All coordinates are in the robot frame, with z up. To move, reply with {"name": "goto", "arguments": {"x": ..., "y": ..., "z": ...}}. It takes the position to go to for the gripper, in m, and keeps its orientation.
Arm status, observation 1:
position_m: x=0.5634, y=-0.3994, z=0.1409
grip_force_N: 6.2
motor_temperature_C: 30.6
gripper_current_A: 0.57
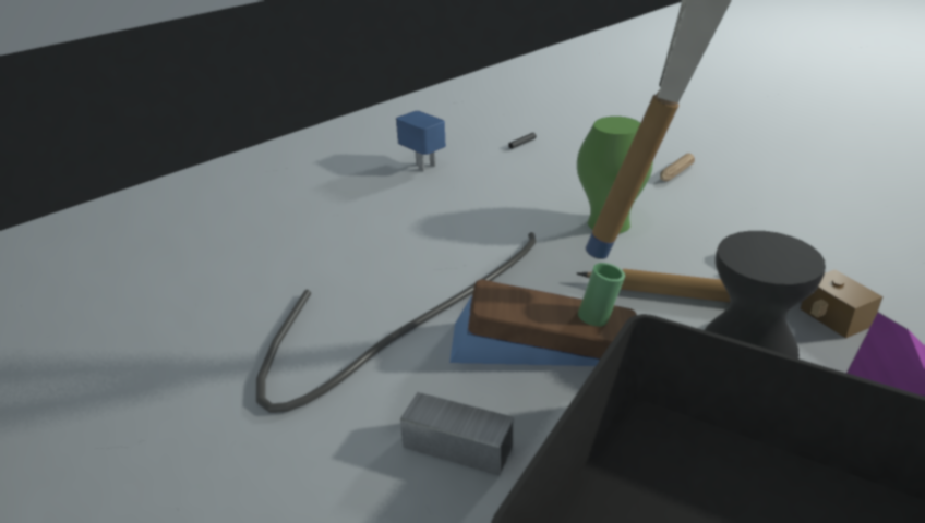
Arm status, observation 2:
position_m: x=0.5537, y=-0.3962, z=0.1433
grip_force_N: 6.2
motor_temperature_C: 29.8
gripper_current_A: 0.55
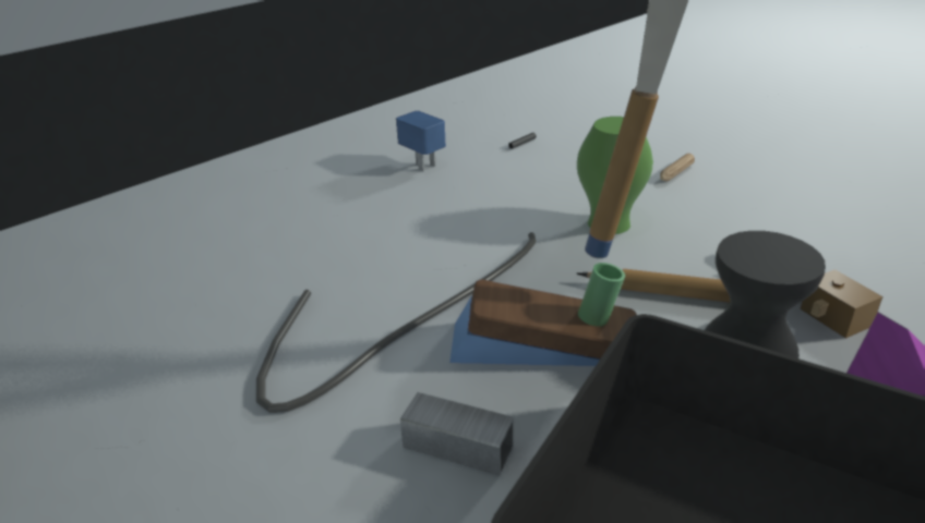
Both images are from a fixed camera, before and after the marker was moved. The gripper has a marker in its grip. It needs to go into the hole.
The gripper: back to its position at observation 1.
{"name": "goto", "arguments": {"x": 0.5634, "y": -0.3994, "z": 0.1409}}
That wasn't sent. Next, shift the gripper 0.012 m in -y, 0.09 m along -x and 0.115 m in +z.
{"name": "goto", "arguments": {"x": 0.4637, "y": -0.4082, "z": 0.2583}}
